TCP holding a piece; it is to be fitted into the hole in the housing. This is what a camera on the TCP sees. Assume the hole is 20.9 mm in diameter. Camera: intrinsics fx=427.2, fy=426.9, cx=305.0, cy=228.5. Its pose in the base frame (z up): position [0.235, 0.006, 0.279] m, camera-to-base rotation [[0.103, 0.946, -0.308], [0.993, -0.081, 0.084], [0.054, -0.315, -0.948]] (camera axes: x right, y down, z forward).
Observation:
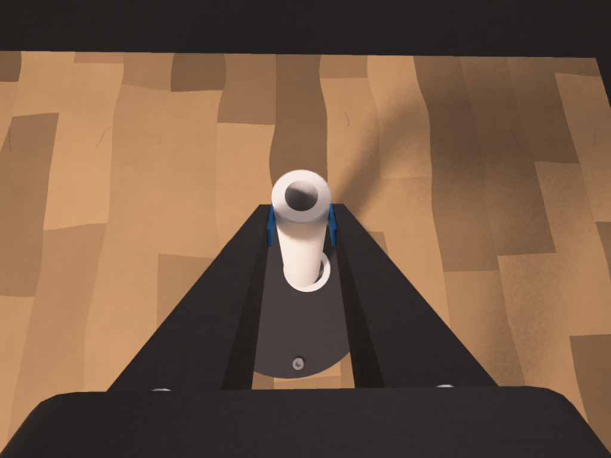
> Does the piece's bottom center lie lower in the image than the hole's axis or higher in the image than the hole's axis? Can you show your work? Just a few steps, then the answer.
Bottom at (302, 270), hole at (307, 268)
Gap along the axis ≈ 0.7 mm
Pushed straight in, it lands at (302, 271)
Its miss has a component of 2.9 px toward the bottom of the picture
Scale that way ≈ 1.61 px/mm
Offset = 2.9 / 1.61 = 1.8 mm
So: Lower
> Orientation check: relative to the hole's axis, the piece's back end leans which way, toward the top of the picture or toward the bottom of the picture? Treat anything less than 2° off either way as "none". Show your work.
Bottom at (302, 270)
50 mm back along its center line: (301, 248)
If it were straight, that would be at (306, 248)
The difference has a component of 0.2 px toward the bottom of the picture
At about 1.94 px/mm, that's 0.2 / 1.94 = 0.1 mm
Its back end leans asin(0.1 / 50) = 0° that way
So: none
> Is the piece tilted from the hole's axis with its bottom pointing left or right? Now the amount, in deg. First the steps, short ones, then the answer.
Bottom at (302, 270)
50 mm back along its center line: (301, 248)
If it were straight, that would be at (306, 248)
The difference has a component of 5.0 px left
At about 2.01 px/mm, that's 5.0 / 2.01 = 2.5 mm
Its back end leans asin(2.5 / 50) = 3° that way, so its bottom points right
So: Right, 3°
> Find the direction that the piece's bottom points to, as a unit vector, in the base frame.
[0.00, 0.05, -1.00]
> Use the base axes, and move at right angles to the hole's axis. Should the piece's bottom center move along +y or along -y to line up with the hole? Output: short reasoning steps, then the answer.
Move right ≈ 3.1 mm, along [0.10, 0.99, 0.00]
Move toward the bottom of the picture ≈ -1.8 mm, along [0.99, -0.10, 0.00]
y: 3.1 × 0.99 + -1.8 × -0.1 = 3.2 mm
So: +y
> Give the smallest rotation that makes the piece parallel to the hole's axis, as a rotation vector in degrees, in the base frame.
[-3, 0, 0]
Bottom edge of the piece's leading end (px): (302, 287)
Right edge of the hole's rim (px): (324, 268)
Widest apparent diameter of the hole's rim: 34 px
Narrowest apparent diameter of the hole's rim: 33 px
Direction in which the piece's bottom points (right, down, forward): [-0.01, 0.31, 0.95]
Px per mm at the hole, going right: 1.6
